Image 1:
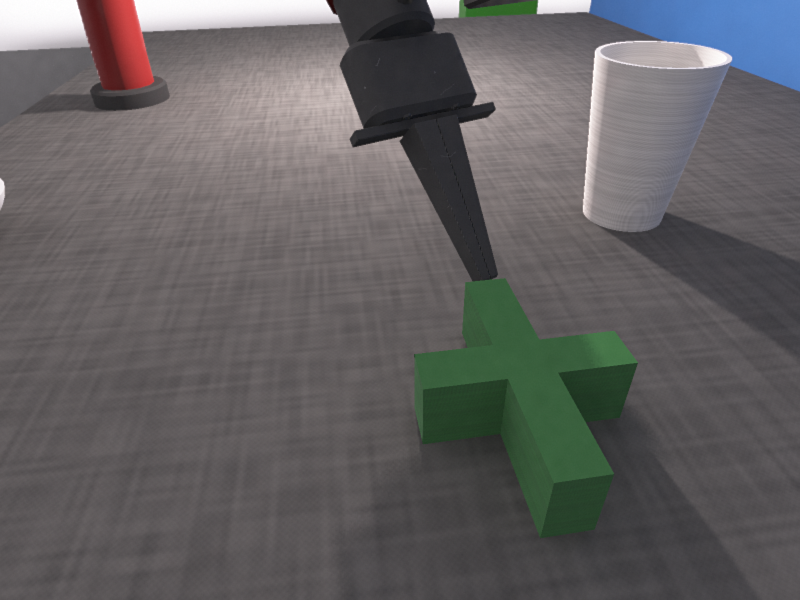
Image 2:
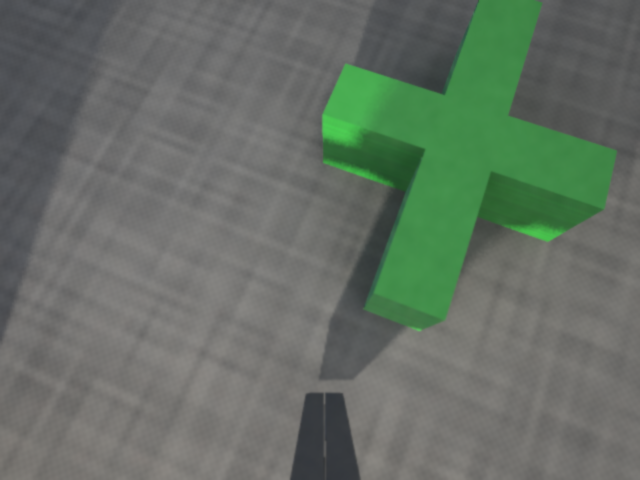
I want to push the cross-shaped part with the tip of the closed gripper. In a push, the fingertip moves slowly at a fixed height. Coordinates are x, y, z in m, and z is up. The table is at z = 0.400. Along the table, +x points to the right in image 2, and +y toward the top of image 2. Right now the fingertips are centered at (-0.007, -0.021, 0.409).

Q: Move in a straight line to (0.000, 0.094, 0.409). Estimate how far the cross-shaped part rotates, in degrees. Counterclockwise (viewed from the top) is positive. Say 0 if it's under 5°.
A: -24
